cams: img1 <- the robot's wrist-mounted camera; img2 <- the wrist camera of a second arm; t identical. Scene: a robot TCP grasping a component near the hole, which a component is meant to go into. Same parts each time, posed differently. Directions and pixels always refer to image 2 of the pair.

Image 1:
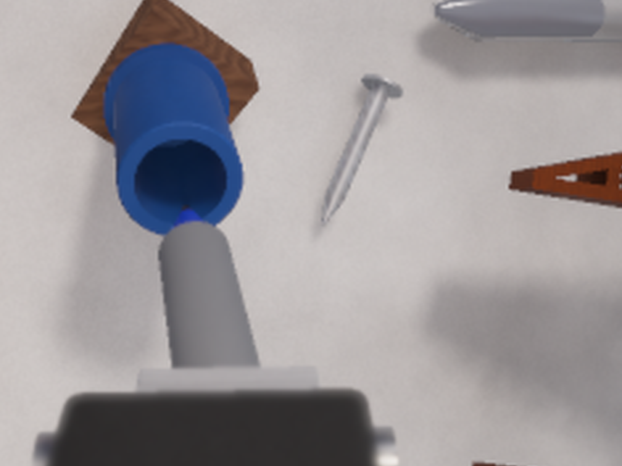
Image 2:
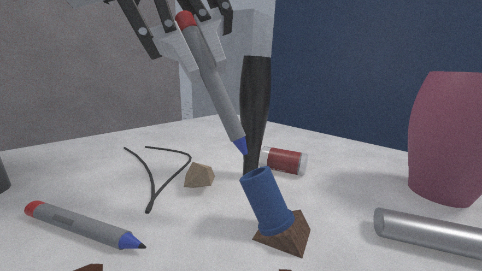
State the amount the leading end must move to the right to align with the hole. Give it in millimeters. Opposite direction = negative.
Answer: 0.0

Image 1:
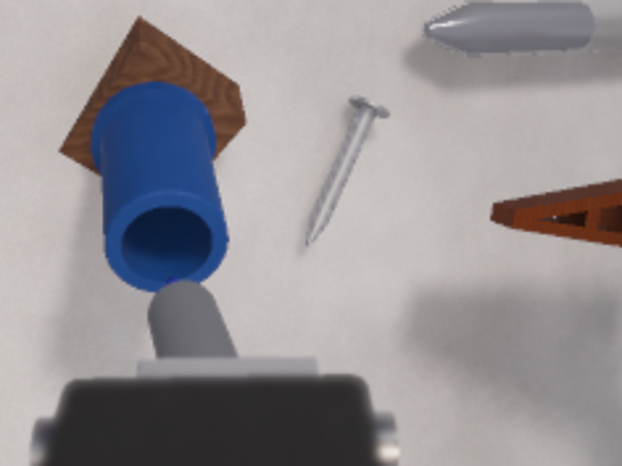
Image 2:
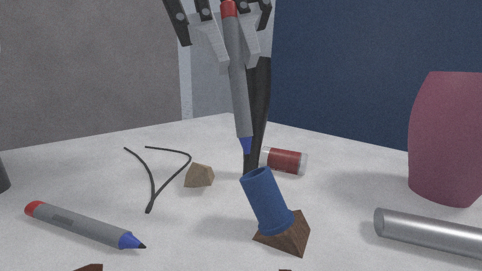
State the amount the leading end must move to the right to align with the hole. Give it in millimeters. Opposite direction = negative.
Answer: -0.1

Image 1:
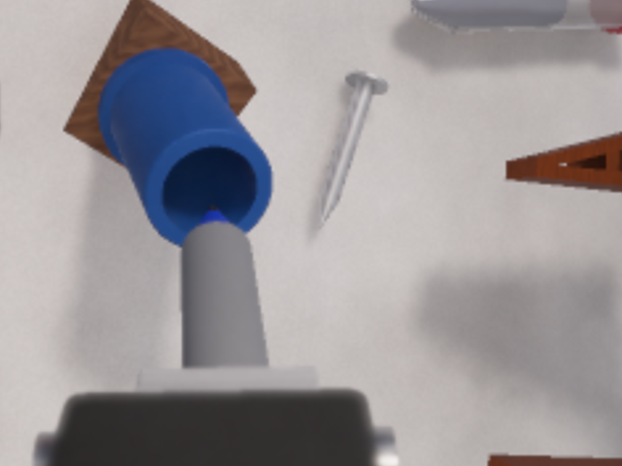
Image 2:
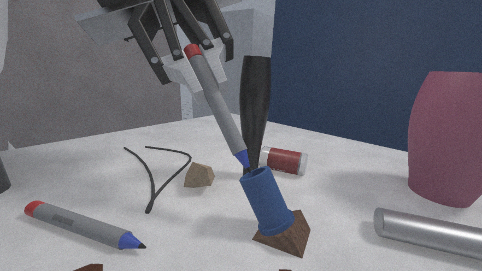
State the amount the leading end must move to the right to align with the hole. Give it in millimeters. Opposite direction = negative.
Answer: 2.4
